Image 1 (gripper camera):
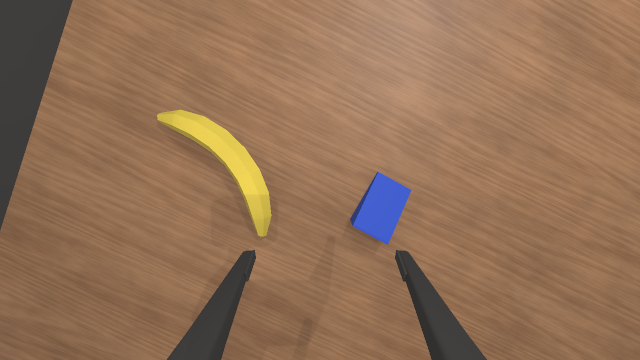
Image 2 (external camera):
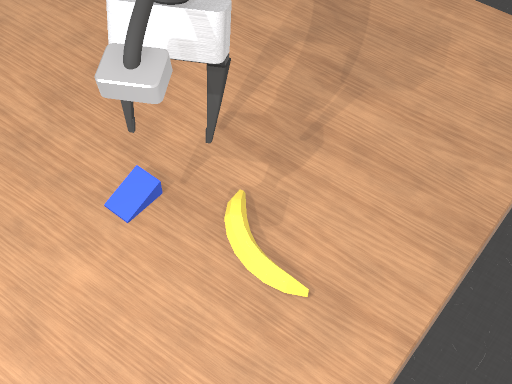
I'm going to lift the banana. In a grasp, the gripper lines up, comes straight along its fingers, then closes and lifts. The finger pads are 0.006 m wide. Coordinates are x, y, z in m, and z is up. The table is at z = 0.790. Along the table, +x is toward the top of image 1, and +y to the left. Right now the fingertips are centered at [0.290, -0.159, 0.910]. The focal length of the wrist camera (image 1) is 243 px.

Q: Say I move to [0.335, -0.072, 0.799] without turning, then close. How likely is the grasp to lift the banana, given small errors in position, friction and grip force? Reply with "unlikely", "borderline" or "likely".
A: borderline

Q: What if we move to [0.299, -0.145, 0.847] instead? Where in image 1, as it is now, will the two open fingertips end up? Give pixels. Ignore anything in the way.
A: [259, 208] and [354, 208]

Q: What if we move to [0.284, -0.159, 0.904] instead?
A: [259, 259] and [391, 259]

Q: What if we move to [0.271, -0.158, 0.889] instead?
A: [264, 269] and [382, 269]

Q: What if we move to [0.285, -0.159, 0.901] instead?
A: [260, 255] and [390, 255]

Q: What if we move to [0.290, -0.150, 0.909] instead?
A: [239, 252] and [377, 252]

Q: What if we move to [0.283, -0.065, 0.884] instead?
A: [122, 244] and [235, 244]

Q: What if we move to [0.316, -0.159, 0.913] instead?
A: [251, 206] and [399, 206]

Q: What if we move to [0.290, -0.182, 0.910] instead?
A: [297, 254] and [438, 254]
